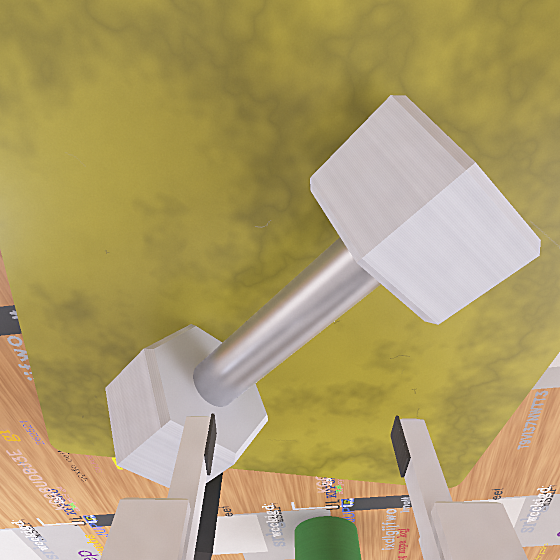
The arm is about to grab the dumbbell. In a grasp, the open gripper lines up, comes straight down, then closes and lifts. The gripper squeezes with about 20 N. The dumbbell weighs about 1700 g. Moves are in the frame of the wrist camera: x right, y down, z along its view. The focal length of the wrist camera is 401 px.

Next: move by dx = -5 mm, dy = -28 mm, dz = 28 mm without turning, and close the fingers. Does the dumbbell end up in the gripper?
No

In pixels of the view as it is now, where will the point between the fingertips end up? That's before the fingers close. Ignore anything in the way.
[288, 333]

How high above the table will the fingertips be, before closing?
38 mm

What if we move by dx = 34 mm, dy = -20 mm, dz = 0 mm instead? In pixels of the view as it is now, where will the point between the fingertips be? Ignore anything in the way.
[401, 366]

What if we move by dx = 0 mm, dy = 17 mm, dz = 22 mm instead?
[301, 445]

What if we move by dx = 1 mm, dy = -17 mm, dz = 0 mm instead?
[305, 375]

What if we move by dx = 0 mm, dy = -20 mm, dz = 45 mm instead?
[298, 344]

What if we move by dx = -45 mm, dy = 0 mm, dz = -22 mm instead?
[153, 451]

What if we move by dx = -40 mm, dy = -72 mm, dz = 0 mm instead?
[187, 215]

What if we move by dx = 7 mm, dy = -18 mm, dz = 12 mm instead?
[321, 364]

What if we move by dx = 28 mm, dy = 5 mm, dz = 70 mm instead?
[350, 385]
